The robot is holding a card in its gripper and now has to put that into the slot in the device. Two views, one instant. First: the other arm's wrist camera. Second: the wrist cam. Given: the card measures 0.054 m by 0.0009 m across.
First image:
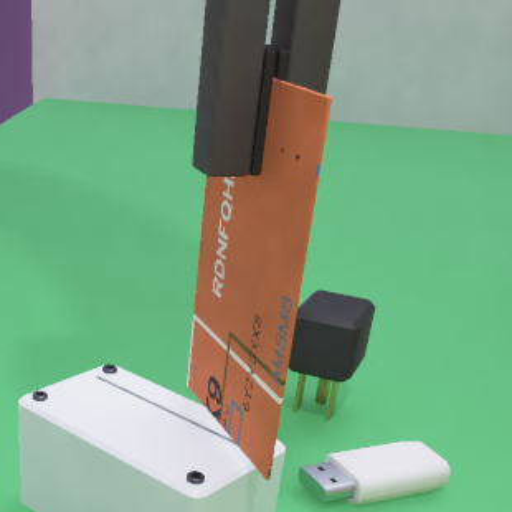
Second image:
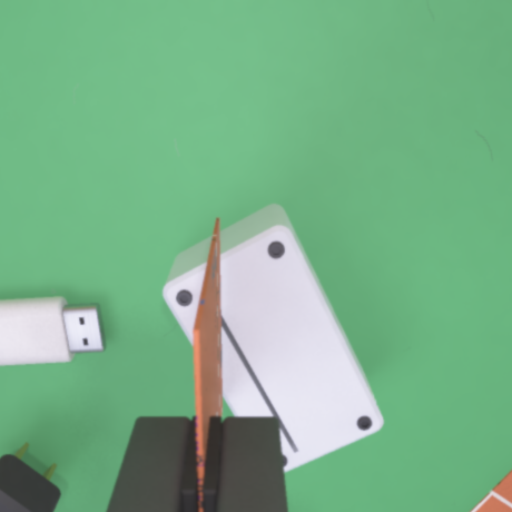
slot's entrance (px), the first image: (162, 408)
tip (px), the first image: (224, 428)
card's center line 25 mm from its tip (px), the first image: (235, 342)
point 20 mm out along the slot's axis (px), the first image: (167, 343)
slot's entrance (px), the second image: (255, 380)
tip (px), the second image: (219, 317)
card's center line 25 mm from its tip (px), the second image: (216, 350)
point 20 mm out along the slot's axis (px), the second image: (256, 411)
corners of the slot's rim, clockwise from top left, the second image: (209, 304), (214, 301), (297, 449), (293, 451)
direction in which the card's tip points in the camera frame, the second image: [0.00, -0.43, 0.90]
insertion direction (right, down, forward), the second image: [0.00, -0.43, 0.90]
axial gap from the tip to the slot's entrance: 3.0 mm
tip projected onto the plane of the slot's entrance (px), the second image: (220, 314)
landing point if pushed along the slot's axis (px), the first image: (223, 438)
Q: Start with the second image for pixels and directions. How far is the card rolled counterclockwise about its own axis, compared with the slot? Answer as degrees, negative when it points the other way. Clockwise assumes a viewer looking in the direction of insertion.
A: -27.9
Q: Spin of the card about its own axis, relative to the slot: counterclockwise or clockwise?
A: clockwise
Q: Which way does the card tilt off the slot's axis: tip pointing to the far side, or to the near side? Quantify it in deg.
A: 0.0°
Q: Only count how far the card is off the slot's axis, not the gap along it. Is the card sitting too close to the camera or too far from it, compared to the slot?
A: Too close
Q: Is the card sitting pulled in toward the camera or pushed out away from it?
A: Pulled in toward the camera, 20.0 mm.
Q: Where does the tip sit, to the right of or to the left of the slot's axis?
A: left
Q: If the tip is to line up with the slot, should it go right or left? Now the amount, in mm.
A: 10.7 mm right
